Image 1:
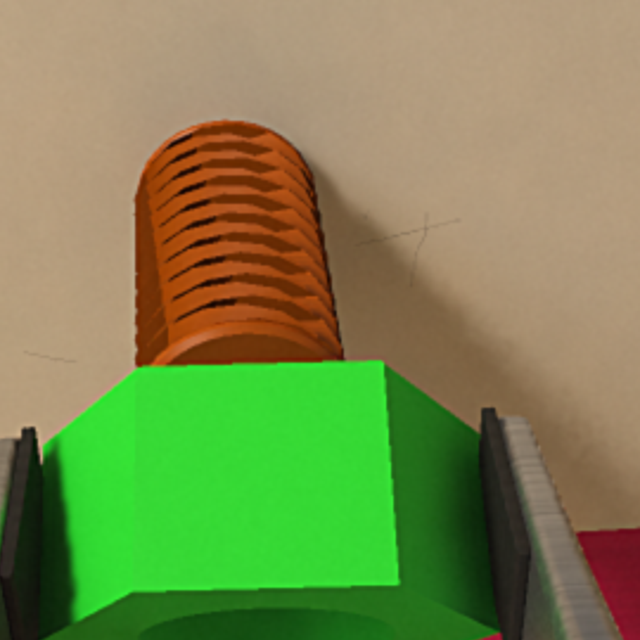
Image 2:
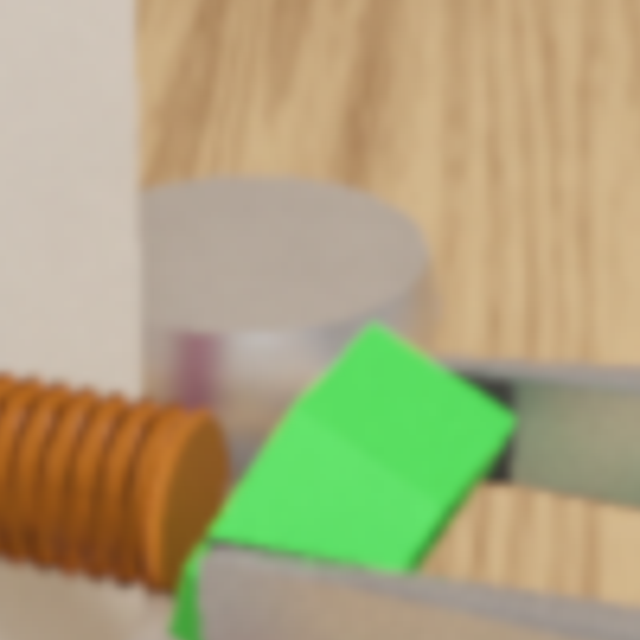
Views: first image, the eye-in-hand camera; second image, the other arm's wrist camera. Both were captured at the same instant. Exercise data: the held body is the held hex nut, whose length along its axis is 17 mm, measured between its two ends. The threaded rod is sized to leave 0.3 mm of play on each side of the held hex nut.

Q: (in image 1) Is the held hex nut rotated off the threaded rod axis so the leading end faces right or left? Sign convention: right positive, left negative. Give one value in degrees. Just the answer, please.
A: 3.8
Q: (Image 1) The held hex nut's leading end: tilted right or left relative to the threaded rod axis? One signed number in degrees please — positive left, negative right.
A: -3.8
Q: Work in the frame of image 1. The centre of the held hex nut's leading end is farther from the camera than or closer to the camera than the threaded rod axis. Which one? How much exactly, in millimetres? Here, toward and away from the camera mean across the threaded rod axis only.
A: Closer, 3.8 mm
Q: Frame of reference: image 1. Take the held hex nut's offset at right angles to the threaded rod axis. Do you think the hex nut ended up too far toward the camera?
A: Yes
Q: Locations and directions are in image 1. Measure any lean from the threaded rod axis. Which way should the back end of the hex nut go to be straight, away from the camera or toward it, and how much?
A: Toward the camera, 25.5 degrees.
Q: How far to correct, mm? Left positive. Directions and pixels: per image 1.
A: 1.2 mm
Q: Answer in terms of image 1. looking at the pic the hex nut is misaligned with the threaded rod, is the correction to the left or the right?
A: to the left
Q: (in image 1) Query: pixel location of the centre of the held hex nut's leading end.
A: (261, 436)
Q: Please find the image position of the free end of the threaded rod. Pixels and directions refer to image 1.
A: (244, 410)
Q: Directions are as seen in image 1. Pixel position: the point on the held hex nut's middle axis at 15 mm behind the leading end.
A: (266, 613)
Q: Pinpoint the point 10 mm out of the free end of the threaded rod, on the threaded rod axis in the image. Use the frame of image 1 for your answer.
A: (251, 490)
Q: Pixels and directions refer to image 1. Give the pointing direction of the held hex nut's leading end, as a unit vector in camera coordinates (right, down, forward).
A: [-0.02, -0.89, 0.45]
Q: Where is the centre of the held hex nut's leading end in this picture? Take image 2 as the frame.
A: (266, 481)
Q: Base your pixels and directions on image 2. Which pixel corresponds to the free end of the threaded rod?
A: (195, 505)
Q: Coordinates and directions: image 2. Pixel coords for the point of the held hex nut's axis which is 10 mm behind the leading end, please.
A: (348, 537)
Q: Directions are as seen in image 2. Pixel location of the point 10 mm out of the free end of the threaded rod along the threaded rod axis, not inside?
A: (286, 524)
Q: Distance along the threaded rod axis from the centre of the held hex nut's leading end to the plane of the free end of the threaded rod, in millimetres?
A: 7.4 mm
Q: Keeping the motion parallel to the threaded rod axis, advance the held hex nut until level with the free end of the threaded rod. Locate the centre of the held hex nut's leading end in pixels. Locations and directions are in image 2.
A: (199, 467)
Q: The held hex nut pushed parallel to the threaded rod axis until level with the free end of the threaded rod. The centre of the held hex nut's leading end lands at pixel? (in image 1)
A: (255, 377)
